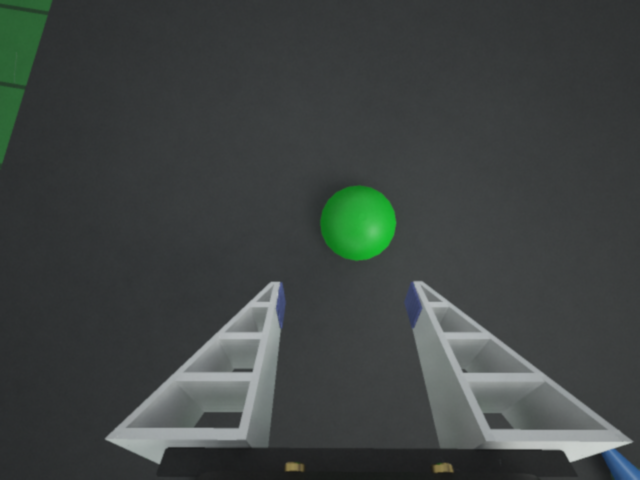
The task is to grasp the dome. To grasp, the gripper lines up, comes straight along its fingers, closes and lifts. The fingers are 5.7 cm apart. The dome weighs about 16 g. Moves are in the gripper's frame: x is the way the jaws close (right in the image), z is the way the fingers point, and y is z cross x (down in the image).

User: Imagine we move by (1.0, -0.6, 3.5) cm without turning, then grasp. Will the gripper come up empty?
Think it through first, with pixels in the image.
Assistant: Open fingertips: (307, 234) and (411, 233)
Their height above the table: 1.9 cm
Way in: clear.
The fingers overlap it by 0.3 cm from their tips.
They meet a corner or a slope.
That's too steep for friction to hold.
Answer: Yes
